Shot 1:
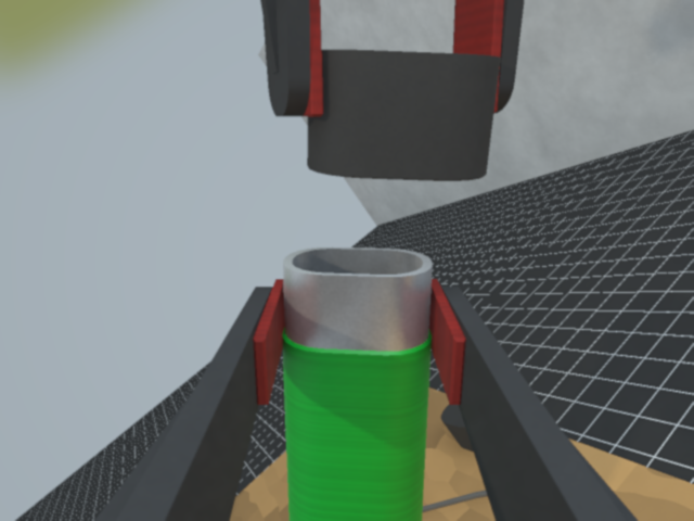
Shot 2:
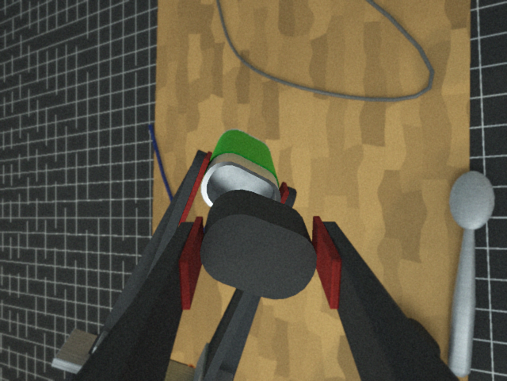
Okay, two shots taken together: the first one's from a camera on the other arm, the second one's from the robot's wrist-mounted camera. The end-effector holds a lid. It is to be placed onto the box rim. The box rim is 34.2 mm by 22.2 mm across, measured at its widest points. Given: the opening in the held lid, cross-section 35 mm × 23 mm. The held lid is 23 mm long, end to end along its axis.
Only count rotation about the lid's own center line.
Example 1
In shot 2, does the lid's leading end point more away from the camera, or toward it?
Away

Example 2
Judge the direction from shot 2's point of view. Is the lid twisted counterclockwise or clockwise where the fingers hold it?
Clockwise

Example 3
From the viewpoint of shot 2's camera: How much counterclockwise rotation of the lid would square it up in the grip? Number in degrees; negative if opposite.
+23

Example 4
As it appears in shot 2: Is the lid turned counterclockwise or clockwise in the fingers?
Clockwise
